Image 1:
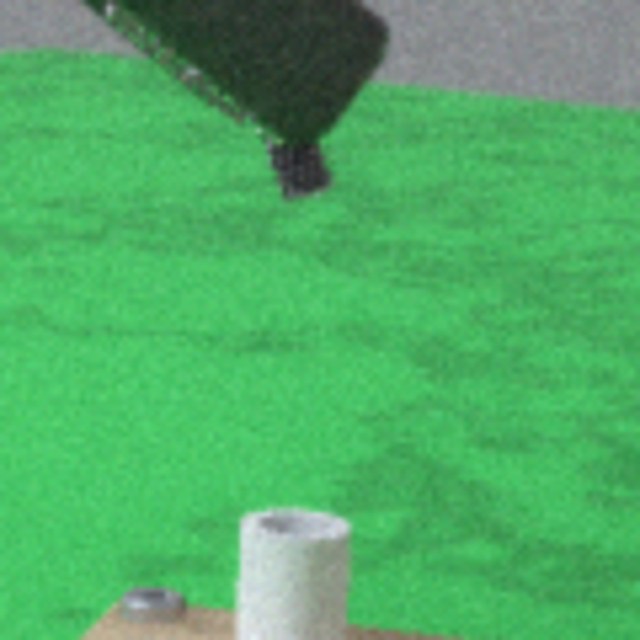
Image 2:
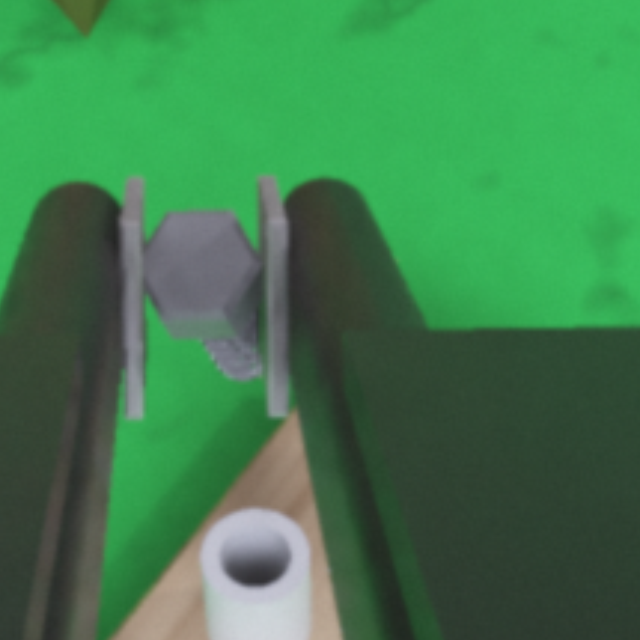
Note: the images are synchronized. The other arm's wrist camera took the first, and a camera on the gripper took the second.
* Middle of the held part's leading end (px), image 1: [308, 192]
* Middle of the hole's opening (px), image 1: [294, 524]
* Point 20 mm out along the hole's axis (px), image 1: [300, 328]
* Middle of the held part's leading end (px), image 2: [245, 350]
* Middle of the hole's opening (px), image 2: [255, 556]
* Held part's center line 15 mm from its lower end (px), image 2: [213, 294]
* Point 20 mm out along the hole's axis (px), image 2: [249, 442]
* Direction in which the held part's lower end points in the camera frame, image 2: [0.20, 0.43, 0.88]
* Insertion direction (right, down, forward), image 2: [0.05, 0.70, 0.71]
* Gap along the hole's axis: 34 mm
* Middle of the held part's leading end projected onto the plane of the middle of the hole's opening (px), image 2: [255, 552]
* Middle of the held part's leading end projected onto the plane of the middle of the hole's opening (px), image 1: [298, 524]
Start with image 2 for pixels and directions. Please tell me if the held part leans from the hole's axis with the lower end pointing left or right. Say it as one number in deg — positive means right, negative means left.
+9
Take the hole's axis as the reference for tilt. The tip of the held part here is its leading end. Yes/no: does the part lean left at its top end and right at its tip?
yes
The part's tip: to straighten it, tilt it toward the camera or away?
Toward, by 19°.
